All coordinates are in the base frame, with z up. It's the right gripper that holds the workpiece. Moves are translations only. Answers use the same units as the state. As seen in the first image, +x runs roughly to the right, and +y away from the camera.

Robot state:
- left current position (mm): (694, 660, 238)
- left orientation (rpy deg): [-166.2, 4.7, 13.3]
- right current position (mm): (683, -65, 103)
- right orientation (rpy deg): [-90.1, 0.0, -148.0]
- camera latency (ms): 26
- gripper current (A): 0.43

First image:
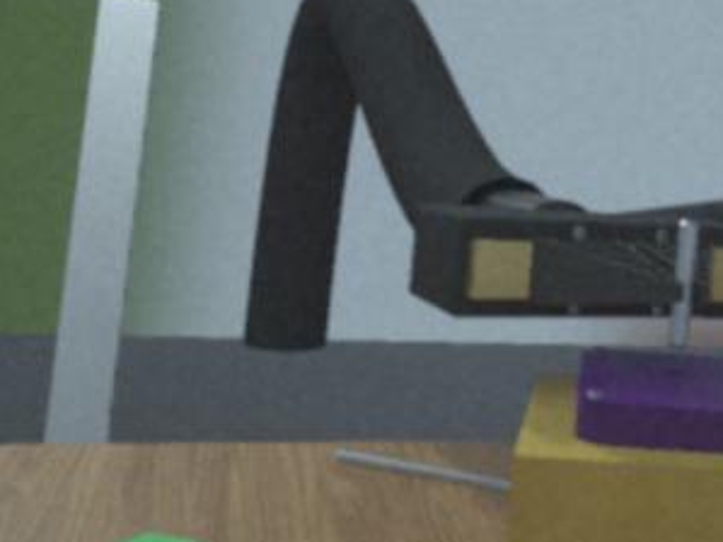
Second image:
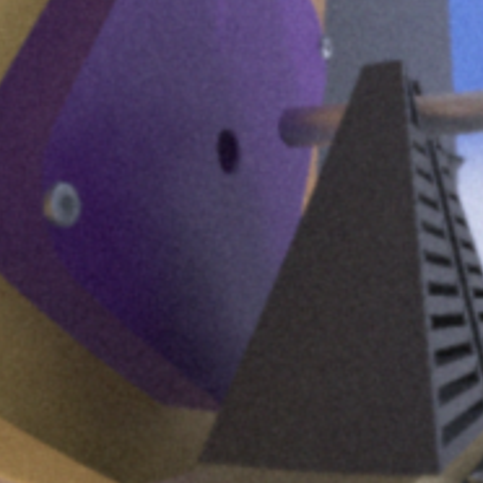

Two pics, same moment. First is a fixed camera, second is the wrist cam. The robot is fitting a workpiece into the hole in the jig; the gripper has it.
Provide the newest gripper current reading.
0.43 A
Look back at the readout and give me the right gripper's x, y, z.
(683, -65, 103)
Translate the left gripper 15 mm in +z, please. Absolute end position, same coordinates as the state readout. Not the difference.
(694, 660, 253)
